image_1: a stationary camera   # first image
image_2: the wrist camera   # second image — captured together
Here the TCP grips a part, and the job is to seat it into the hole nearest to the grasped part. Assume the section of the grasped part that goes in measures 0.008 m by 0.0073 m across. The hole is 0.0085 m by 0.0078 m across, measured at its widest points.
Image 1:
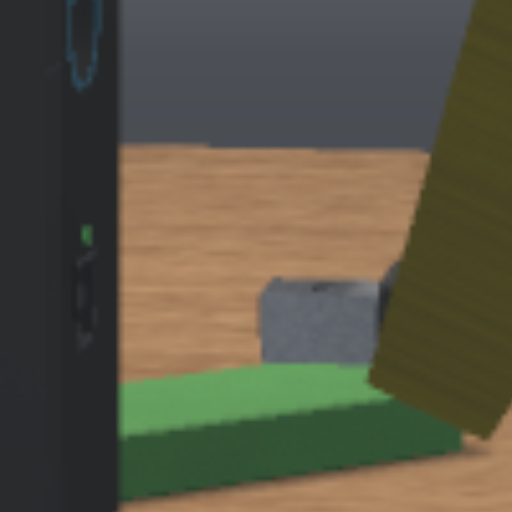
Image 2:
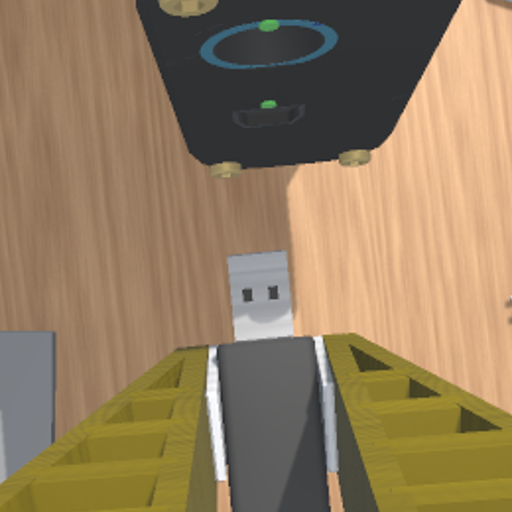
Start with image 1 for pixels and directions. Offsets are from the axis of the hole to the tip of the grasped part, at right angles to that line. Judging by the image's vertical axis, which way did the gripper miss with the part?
Down
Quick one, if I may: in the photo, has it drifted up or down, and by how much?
Down, 1.4 mm
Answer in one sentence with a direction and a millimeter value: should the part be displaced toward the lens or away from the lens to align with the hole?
It should be displaced 3.0 mm away from the lens.
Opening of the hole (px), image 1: (85, 300)
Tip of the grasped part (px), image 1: (265, 320)
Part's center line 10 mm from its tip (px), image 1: (365, 323)
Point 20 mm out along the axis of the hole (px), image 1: (281, 306)
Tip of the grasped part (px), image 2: (256, 255)
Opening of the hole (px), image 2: (268, 116)
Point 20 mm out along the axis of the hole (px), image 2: (280, 260)
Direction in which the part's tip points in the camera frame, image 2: [-0.09, -1.00, 0.01]
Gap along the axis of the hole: 18.9 mm
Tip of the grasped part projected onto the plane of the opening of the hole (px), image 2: (245, 120)
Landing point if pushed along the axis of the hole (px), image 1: (78, 314)
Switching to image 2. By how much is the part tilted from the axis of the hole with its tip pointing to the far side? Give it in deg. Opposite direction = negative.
0
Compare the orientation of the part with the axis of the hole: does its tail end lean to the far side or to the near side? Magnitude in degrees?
0 deg
